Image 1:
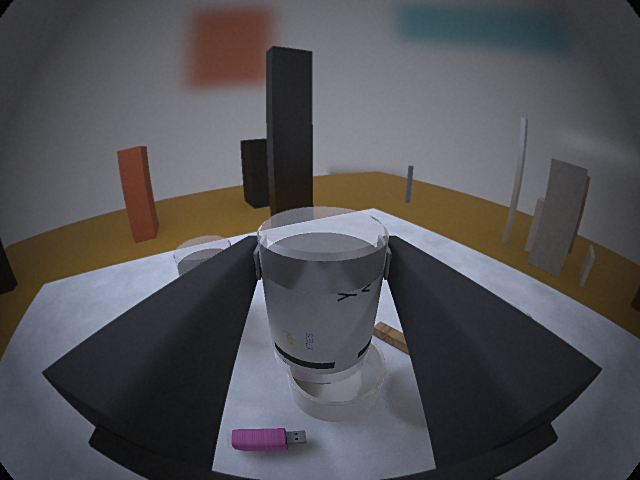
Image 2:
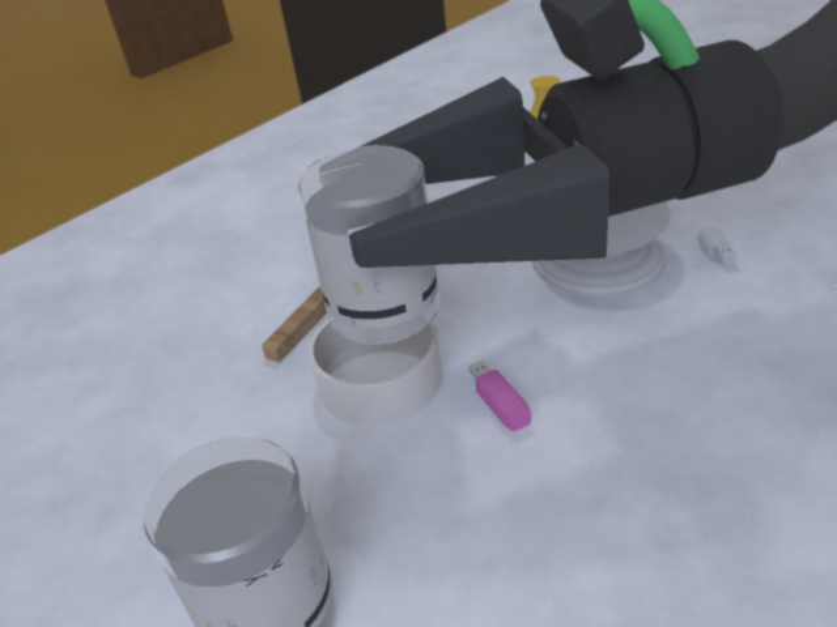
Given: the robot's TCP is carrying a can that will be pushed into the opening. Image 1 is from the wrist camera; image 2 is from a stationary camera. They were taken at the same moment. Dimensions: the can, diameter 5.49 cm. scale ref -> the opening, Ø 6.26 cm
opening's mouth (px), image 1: (336, 362)
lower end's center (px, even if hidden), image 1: (321, 347)
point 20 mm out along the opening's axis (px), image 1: (337, 343)
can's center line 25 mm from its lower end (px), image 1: (321, 316)
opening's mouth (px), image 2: (372, 341)
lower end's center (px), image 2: (384, 310)
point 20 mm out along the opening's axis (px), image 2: (366, 310)
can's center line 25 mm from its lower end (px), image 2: (376, 268)
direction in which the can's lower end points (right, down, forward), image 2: [0.11, 0.79, 0.60]
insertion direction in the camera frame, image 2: [0.12, 0.78, 0.61]
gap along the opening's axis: 24.8 mm
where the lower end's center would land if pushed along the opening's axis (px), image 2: (391, 349)
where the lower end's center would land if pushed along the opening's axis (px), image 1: (321, 370)
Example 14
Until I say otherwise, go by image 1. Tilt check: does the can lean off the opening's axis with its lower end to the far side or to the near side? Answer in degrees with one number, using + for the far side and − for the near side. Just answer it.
0
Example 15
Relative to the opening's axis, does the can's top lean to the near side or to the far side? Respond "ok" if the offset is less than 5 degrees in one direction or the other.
ok
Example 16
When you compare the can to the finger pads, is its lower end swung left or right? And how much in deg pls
0 degrees
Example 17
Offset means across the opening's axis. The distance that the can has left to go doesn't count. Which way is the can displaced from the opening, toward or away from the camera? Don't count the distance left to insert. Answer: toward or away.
toward
